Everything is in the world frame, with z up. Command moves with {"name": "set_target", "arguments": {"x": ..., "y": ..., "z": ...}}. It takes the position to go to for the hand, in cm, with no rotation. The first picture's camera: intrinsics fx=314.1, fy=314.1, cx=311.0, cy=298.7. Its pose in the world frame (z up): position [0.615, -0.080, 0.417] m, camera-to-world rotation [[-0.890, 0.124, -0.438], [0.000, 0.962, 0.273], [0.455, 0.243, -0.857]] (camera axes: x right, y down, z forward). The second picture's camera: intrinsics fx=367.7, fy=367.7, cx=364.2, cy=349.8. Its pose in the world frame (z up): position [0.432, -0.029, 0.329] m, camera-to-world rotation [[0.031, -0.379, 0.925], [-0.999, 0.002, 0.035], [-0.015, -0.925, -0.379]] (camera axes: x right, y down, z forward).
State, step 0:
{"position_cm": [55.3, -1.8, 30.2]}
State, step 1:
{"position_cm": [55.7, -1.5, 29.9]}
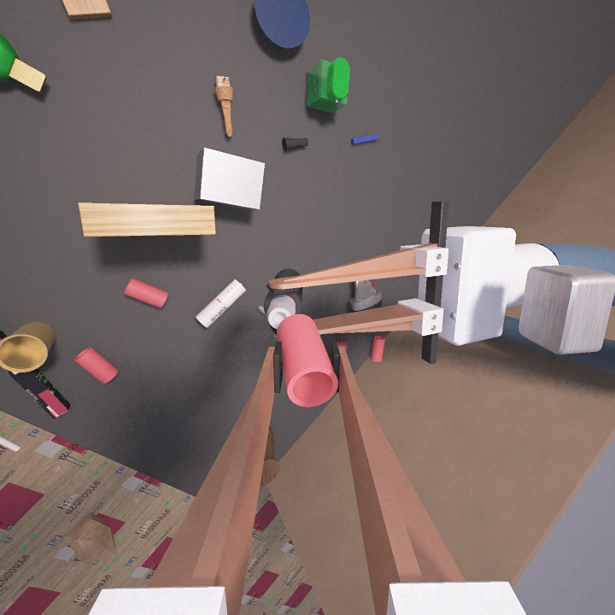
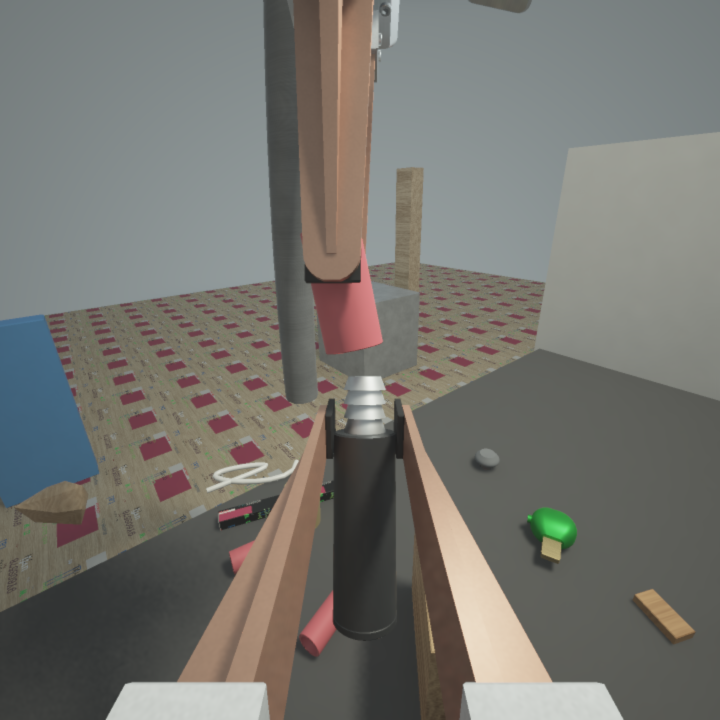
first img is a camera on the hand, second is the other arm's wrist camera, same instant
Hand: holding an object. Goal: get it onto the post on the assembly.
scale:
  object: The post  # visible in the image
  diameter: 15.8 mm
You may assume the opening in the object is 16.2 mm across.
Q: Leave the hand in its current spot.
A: {"name": "set_target", "arguments": {"x": 55.7, "y": -1.5, "z": 29.9}}
